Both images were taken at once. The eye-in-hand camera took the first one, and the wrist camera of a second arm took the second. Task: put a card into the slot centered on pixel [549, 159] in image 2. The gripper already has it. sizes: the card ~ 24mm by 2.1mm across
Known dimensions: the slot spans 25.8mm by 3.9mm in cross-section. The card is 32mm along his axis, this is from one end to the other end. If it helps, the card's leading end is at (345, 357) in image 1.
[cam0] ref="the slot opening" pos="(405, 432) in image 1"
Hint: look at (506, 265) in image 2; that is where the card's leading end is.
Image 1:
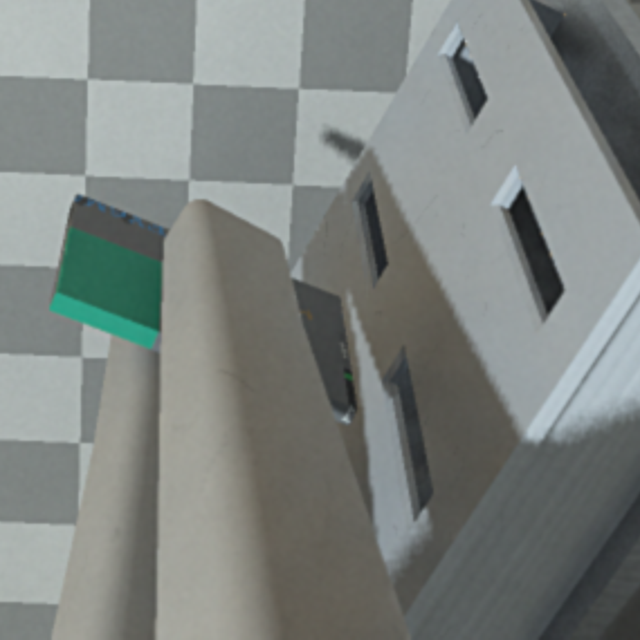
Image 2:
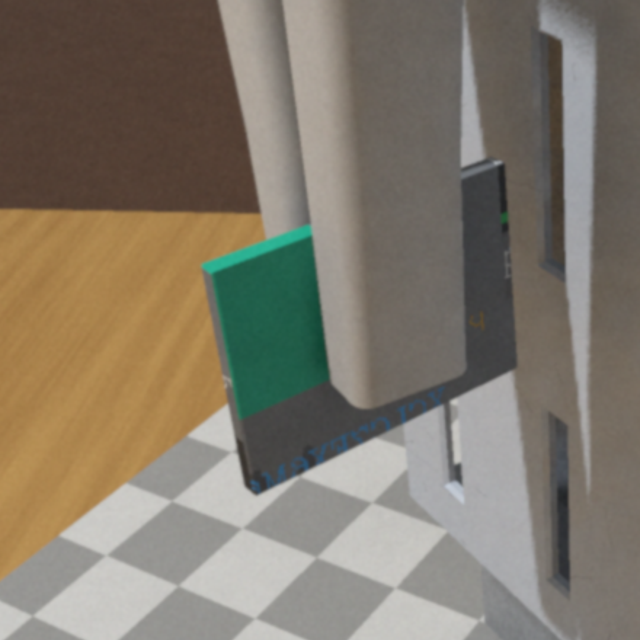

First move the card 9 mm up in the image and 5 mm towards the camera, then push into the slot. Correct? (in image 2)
Not yet. Tilt the card's tail end 2.2 degrees up in the image and 2.9 degrees away from the camera, pivoting on its leading end. Then make that move, and slide it straight in.
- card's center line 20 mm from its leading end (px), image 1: (170, 289)
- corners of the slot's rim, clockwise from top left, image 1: (402, 350), (430, 494), (409, 526), (384, 379)
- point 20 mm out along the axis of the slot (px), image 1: (227, 351)
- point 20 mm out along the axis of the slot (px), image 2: (378, 216)
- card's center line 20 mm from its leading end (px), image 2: (341, 336)
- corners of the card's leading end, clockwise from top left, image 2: (492, 156), (506, 162), (518, 367), (506, 359)
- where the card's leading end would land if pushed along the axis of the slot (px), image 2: (552, 248)
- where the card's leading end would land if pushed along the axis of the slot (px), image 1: (394, 379)
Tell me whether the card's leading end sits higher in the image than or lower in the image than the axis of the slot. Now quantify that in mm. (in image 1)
4 mm higher
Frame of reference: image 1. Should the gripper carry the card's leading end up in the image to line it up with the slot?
no
